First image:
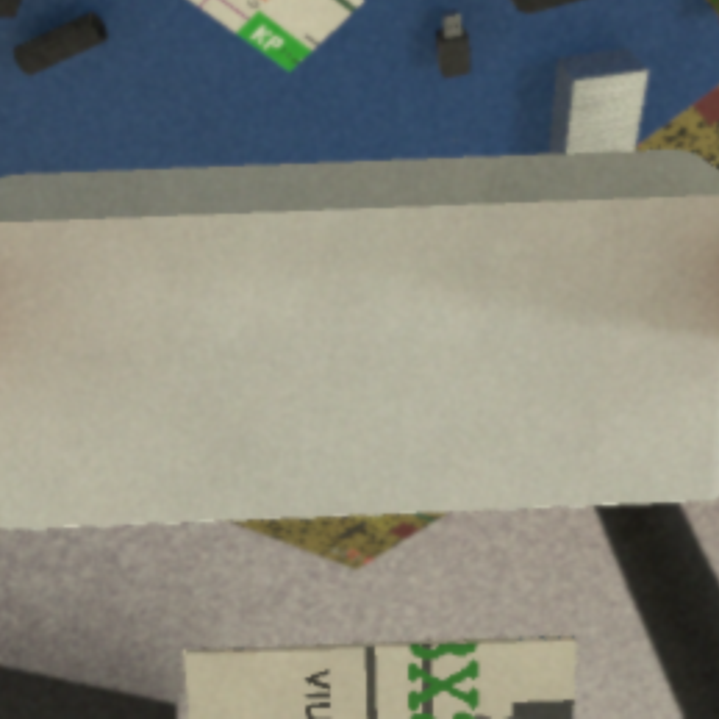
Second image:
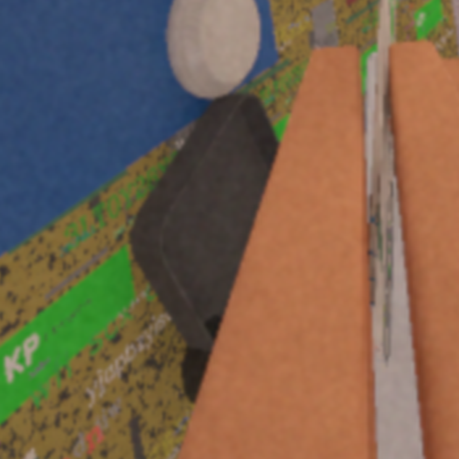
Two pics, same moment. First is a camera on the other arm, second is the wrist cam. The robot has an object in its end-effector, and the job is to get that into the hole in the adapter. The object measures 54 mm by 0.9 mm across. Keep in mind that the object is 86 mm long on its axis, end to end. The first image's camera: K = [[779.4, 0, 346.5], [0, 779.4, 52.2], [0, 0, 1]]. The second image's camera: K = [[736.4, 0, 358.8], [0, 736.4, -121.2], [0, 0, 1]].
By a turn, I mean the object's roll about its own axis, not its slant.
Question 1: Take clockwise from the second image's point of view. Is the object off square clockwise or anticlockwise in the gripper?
Clockwise
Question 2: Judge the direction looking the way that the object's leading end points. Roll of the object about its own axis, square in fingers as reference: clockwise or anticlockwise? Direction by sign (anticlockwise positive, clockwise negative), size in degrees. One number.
-6
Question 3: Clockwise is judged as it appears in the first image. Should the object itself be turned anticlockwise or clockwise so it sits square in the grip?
Clockwise
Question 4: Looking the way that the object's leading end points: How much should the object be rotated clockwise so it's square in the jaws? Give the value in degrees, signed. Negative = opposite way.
-6
